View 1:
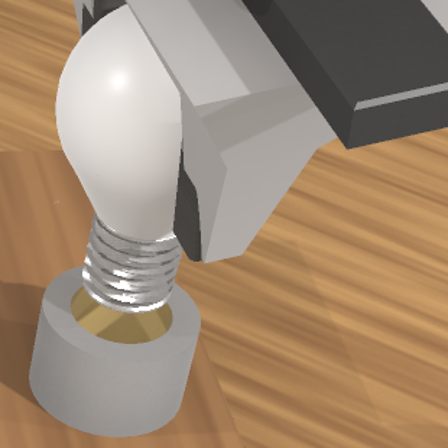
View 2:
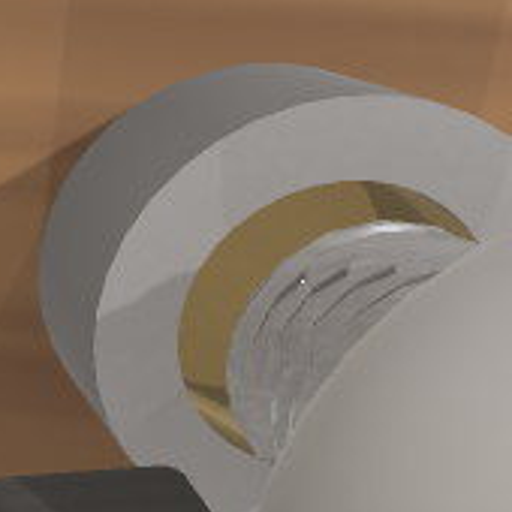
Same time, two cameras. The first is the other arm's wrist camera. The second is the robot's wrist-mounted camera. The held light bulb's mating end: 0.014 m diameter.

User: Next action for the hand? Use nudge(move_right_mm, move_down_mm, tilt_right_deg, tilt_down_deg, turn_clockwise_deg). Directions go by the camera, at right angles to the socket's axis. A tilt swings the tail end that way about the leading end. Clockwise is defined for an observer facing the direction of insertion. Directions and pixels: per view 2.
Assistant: nudge(0.1, -0.1, 0, 0, 0)
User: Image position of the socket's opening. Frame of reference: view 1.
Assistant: (121, 311)
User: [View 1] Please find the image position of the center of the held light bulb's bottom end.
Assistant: (126, 286)
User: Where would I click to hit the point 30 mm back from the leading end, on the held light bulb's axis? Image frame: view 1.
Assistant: (163, 117)
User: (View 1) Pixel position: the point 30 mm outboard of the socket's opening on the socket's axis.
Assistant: (157, 145)
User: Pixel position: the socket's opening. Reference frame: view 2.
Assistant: (333, 329)
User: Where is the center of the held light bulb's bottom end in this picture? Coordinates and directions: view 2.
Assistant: (367, 355)
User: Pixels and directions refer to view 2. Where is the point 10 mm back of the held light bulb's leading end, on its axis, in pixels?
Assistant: (462, 423)
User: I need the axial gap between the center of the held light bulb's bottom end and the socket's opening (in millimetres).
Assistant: 4.6 mm
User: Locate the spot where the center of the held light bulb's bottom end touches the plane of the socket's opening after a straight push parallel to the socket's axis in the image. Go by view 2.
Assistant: (331, 330)
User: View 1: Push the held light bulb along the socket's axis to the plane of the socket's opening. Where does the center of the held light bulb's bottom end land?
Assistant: (120, 310)
